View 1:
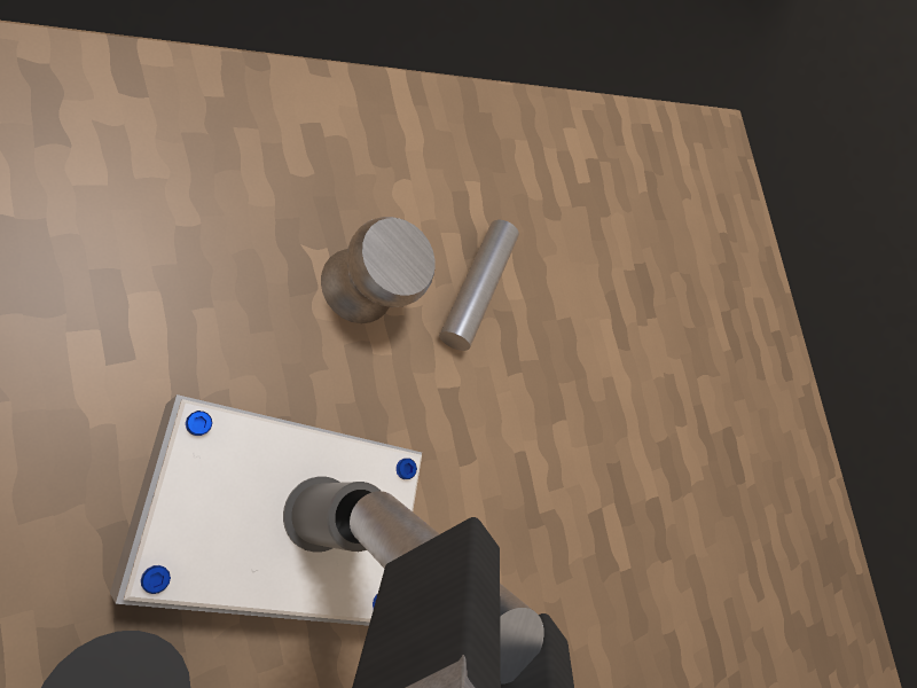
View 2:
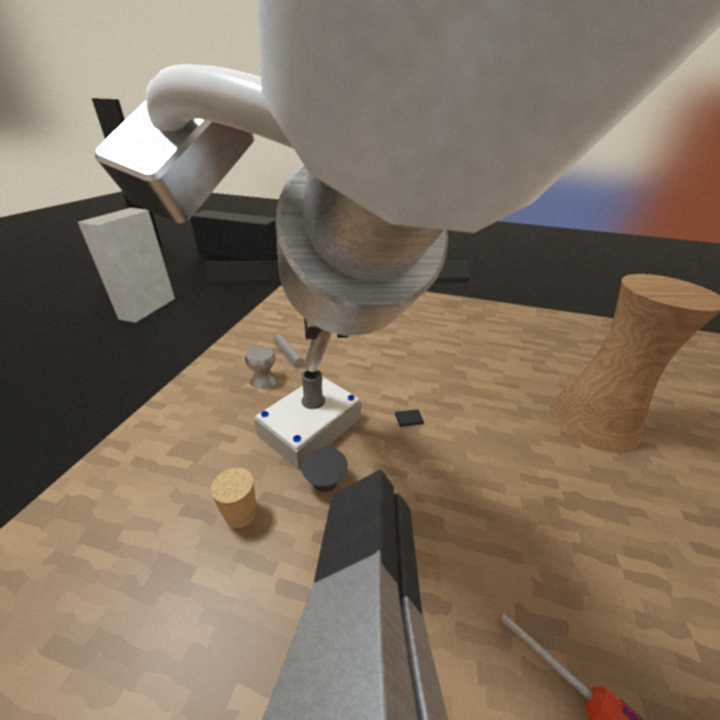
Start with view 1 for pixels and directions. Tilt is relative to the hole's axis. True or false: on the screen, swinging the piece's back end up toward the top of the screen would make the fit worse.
False
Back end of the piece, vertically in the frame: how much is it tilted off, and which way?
19°, down
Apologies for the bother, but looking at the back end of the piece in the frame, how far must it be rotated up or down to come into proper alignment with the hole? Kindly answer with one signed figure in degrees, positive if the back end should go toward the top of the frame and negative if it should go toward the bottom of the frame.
+19°
